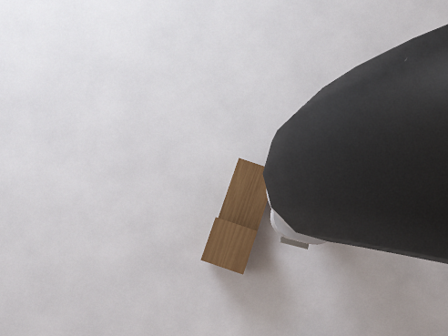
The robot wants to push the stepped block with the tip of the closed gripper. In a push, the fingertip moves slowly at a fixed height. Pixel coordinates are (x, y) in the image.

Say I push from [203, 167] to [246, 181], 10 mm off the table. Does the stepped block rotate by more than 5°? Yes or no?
Yes
